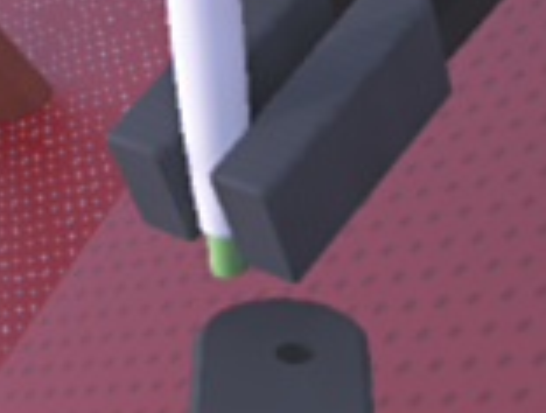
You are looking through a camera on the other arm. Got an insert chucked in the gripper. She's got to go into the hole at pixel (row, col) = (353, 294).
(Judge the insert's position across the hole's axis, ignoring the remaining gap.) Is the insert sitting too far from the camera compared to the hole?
Yes
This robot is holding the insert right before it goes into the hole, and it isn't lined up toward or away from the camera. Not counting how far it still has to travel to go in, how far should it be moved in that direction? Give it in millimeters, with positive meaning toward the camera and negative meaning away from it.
+7 mm
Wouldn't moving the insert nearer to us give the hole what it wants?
Yes
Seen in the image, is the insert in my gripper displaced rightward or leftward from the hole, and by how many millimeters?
Leftward, 7 mm
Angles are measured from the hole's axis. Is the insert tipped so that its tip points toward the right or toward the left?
Its tip points toward the right.
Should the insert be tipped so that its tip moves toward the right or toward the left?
Its tip should move toward the left.
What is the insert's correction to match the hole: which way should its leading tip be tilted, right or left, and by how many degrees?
Left, 3.9 degrees
